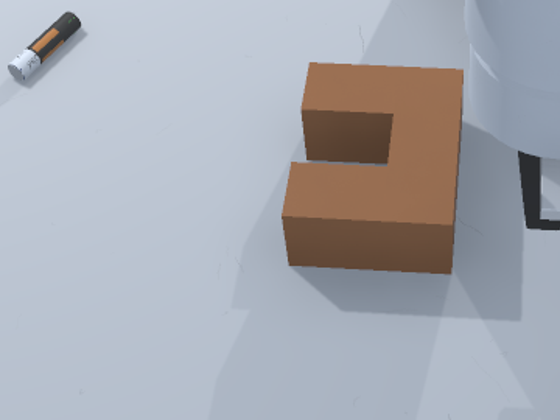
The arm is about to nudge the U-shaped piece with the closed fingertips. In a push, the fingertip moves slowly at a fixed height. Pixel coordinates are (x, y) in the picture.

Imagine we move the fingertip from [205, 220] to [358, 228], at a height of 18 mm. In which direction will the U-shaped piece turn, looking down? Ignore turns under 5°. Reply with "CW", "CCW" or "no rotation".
CCW
